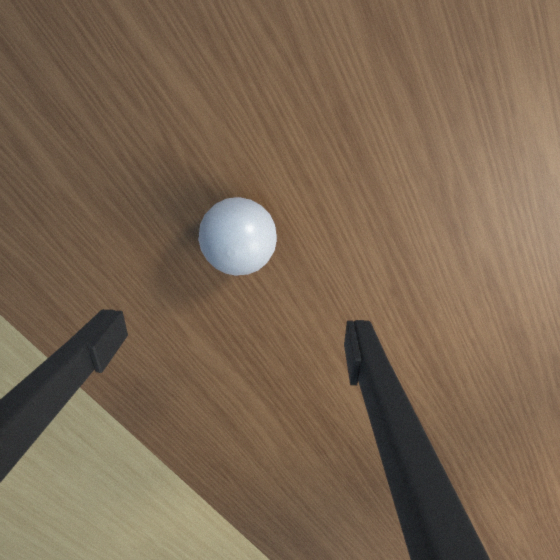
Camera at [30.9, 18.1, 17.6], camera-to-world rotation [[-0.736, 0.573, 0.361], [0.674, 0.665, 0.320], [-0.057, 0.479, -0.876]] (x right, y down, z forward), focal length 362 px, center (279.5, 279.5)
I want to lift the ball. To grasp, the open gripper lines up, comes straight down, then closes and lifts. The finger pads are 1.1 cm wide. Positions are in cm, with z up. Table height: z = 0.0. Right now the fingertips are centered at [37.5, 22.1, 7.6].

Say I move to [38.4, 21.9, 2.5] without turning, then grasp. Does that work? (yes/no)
no

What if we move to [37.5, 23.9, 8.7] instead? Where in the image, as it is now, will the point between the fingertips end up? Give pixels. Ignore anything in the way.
[267, 380]

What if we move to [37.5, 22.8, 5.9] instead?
[253, 312]

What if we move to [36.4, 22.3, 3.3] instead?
[269, 260]

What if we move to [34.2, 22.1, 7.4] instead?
[305, 271]
